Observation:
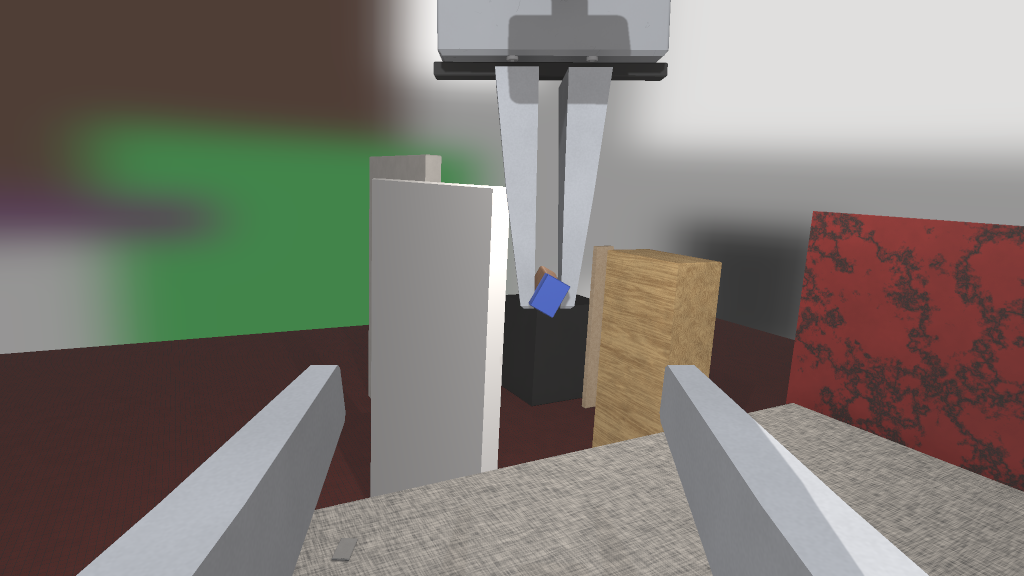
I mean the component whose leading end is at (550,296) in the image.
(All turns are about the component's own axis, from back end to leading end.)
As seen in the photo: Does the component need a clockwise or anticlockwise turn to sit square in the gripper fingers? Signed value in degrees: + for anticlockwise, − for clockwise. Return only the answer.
+29
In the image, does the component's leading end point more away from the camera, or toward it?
toward
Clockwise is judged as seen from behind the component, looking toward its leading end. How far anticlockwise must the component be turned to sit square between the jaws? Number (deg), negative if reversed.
-29
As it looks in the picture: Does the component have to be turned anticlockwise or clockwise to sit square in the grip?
anticlockwise
